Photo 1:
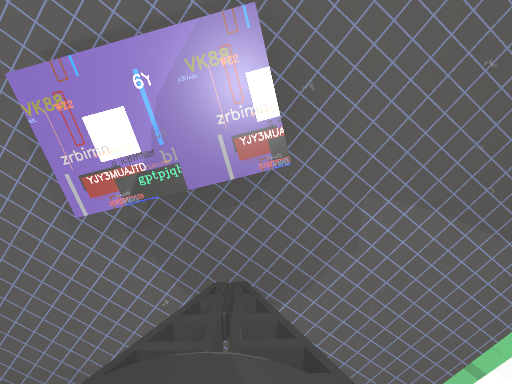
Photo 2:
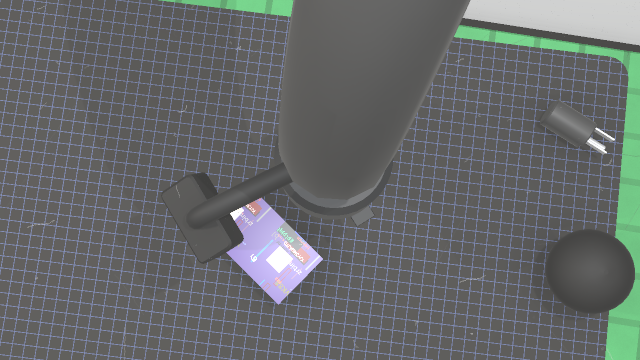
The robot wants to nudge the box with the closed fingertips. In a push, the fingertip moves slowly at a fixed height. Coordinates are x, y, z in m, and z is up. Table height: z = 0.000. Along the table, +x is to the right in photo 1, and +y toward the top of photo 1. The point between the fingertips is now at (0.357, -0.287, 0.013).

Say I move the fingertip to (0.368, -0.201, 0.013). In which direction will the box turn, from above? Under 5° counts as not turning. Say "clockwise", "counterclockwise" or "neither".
counterclockwise

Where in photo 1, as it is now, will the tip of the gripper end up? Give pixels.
(258, 86)

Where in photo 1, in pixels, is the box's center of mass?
(163, 118)
